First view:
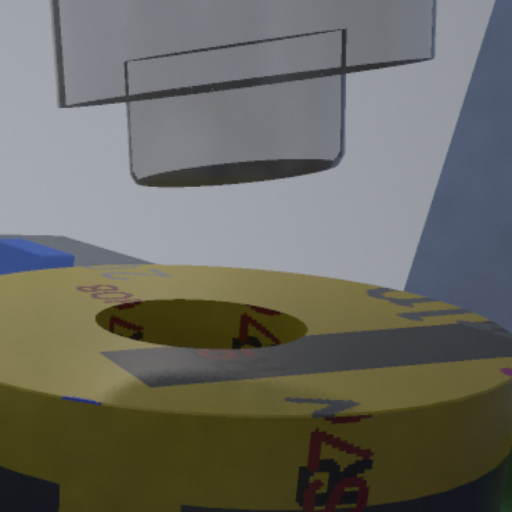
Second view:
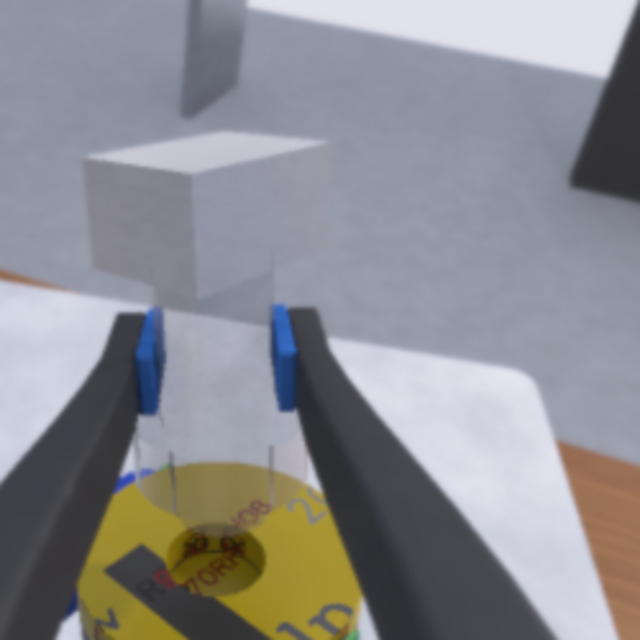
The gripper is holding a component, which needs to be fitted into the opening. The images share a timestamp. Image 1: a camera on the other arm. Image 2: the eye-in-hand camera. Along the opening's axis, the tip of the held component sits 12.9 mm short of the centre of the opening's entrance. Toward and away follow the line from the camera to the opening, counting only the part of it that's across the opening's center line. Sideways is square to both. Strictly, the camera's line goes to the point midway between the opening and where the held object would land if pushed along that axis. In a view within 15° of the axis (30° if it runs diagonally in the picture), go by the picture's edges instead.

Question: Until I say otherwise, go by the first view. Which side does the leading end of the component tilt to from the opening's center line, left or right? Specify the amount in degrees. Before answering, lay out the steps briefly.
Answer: Leading end at (232, 172)
10 mm back along its center line: (229, 48)
If it were straight, that would be at (242, 47)
The difference has a component of 12.8 px left
At about 13.5 px/mm, that's 12.8 / 13.5 = 0.9 mm
Its rear end leans asin(0.9 / 10) = 5° that way, so its leading end points right
So: right, 5°
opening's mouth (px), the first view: (197, 321)
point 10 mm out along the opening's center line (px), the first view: (205, 208)
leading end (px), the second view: (223, 505)
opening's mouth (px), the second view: (215, 557)
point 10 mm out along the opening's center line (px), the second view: (216, 512)
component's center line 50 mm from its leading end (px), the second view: (212, 206)
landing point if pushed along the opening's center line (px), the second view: (221, 564)
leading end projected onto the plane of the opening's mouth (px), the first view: (220, 321)
